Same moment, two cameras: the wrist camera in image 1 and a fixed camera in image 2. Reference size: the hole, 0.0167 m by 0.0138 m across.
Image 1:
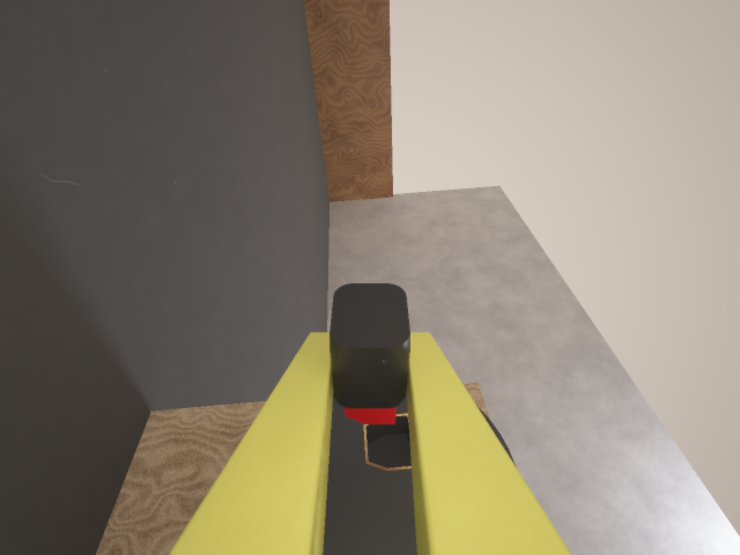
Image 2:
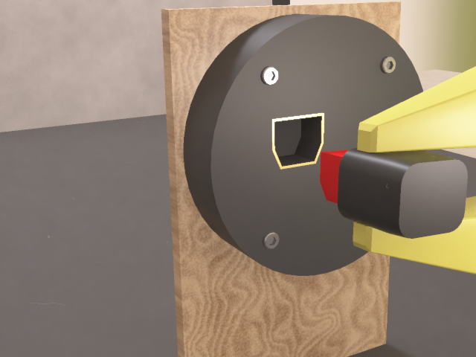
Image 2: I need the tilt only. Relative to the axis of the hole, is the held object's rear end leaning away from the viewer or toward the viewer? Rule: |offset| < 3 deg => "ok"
ok

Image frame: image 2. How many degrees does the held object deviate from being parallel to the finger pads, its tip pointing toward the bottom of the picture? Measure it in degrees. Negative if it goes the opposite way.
0
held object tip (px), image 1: (369, 398)
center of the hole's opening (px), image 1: (389, 441)
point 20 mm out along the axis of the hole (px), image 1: (387, 404)
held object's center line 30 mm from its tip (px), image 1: (369, 322)
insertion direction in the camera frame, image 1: [0.05, 0.77, 0.63]
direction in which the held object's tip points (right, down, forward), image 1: [0.00, 0.77, 0.64]
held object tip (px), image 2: (343, 174)
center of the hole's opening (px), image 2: (298, 141)
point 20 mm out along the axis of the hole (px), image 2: (339, 154)
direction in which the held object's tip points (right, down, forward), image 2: [-0.49, -0.18, 0.86]
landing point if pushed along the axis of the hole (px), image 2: (296, 157)
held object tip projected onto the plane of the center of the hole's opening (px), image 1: (373, 440)
